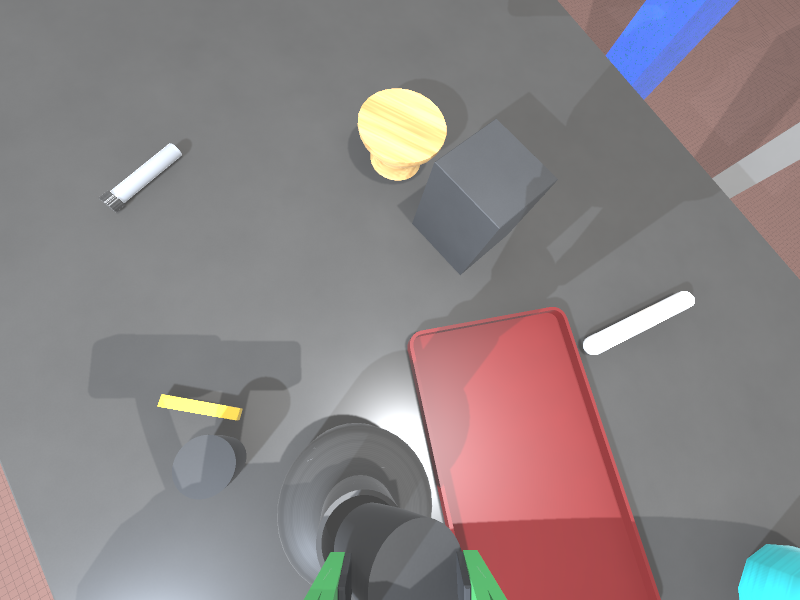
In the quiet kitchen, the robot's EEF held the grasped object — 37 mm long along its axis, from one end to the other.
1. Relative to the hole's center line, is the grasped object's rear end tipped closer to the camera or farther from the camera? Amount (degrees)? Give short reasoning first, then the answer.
Leading end at (368, 542)
30 mm back along its center line: (408, 572)
If it were straight, that would be at (375, 575)
The difference has a component of 10.1 px farther from the camera
At about 3.87 px/mm, that's 10.1 / 3.87 = 2.6 mm
Its rear end leans asin(2.6 / 30) = 5° that way, so its leading end points closer to the camera
Final answer: Farther, 5 degrees
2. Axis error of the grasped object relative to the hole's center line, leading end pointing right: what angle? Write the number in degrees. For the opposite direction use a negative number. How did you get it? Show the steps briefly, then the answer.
Leading end at (368, 542)
30 mm back along its center line: (408, 572)
If it were straight, that would be at (375, 575)
The difference has a component of 33.5 px right
At about 3.46 px/mm, that's 33.5 / 3.46 = 9.7 mm
Its rear end leans asin(9.7 / 30) = 19° that way, so its leading end points left
Final answer: -19
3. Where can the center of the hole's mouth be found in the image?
(362, 539)
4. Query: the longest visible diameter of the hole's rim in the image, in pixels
93 px
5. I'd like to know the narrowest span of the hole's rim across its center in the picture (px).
80 px
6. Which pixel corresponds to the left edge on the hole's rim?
(322, 552)
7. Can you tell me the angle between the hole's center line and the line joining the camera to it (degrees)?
16 degrees
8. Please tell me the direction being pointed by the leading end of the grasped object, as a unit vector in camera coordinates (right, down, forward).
[-0.47, 0.25, 0.85]
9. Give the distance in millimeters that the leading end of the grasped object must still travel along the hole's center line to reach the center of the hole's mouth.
4.6 mm
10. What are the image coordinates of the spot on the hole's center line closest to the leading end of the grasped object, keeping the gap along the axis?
(363, 543)
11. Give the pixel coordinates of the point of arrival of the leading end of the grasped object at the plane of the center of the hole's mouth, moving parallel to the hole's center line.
(367, 538)
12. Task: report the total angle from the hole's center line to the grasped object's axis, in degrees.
20 degrees
